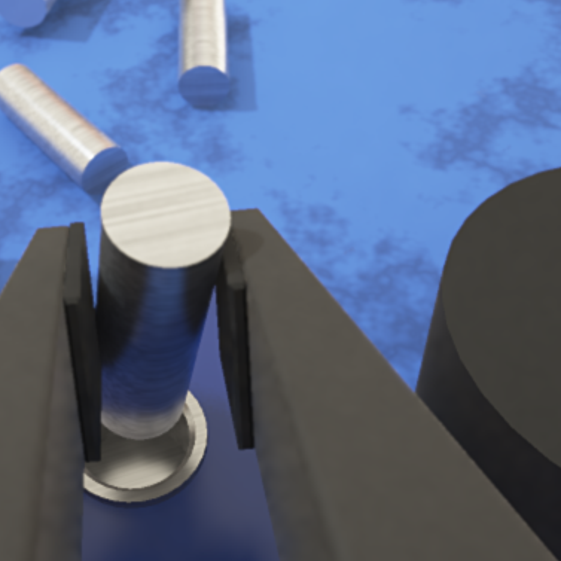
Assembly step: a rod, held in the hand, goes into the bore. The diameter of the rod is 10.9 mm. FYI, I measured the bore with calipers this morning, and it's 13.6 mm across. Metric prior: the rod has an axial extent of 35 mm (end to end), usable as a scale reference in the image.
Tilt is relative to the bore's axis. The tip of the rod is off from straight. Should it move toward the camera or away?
toward
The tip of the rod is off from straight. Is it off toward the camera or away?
away
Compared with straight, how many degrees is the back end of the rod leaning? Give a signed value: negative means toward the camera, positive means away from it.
-9.8°
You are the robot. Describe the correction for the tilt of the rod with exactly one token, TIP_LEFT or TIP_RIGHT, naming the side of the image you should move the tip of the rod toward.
TIP_RIGHT
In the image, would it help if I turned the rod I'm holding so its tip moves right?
Yes
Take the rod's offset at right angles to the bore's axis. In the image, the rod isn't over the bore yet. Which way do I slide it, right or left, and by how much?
Left, 1.2 mm
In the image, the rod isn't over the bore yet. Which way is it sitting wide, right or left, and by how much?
Right, 1.2 mm
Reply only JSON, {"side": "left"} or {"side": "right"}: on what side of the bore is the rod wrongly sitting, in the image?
{"side": "right"}
